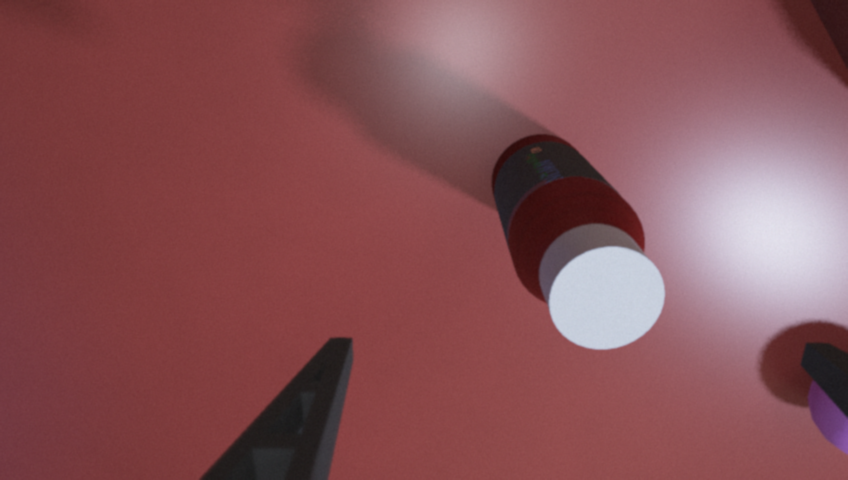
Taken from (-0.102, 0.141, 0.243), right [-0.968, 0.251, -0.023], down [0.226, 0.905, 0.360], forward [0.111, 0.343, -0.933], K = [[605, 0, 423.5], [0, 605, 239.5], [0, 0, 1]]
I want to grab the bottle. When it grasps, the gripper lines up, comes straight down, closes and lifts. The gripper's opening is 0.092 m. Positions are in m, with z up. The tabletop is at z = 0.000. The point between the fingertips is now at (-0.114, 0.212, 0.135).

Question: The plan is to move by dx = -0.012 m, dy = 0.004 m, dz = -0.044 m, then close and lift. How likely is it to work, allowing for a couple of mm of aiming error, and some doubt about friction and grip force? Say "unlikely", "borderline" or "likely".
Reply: likely

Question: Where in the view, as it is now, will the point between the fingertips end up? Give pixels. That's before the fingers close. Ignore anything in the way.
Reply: (588, 269)

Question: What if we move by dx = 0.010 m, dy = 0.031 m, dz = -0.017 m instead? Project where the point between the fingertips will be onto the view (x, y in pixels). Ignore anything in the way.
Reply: (542, 429)

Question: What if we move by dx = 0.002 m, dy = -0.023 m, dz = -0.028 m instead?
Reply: (527, 208)

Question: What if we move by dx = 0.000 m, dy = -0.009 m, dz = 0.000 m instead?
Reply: (568, 312)

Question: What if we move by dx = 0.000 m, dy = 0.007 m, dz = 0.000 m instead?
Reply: (582, 380)

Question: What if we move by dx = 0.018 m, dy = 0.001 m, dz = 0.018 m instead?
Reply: (498, 427)
